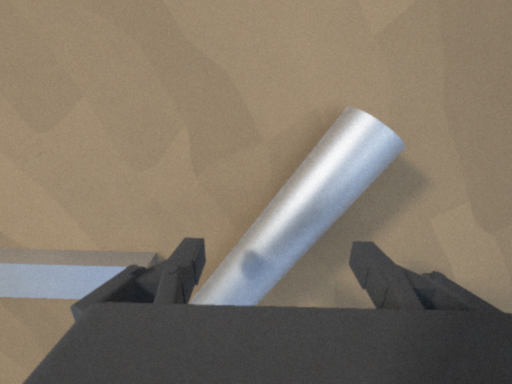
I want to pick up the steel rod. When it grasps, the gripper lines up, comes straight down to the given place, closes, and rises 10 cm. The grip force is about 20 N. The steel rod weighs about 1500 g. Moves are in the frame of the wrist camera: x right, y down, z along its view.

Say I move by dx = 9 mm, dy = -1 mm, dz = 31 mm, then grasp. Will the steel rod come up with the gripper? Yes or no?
No
